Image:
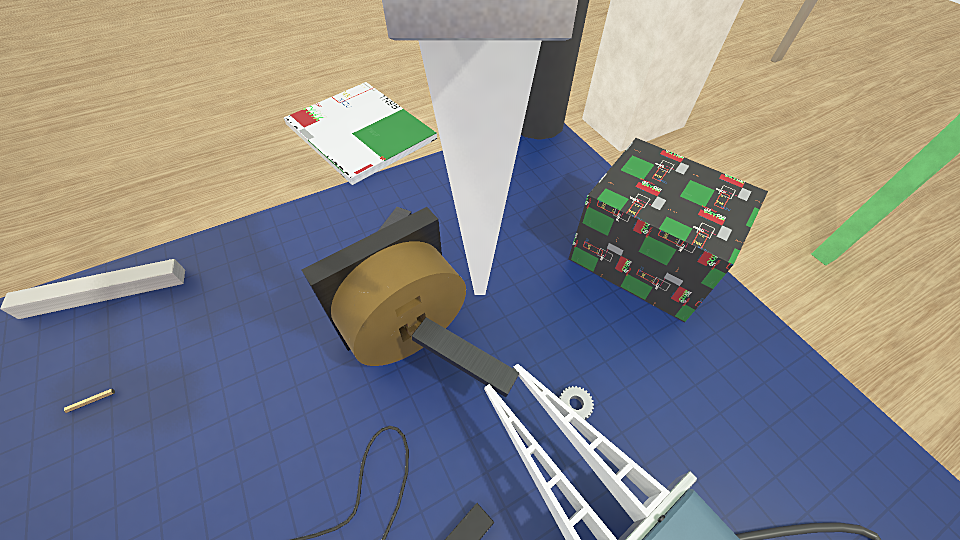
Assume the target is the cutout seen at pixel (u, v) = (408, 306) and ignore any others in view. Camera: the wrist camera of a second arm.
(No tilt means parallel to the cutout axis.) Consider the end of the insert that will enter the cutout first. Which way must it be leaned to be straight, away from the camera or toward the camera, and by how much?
Away from the camera, 10°
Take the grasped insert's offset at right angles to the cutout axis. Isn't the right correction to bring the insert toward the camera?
Yes
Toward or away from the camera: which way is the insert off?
Away from the camera
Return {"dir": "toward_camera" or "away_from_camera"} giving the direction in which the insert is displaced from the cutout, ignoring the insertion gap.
{"dir": "away_from_camera"}
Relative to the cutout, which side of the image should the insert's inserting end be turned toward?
Right
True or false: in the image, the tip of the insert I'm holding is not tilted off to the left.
False
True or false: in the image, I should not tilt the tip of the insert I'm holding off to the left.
True
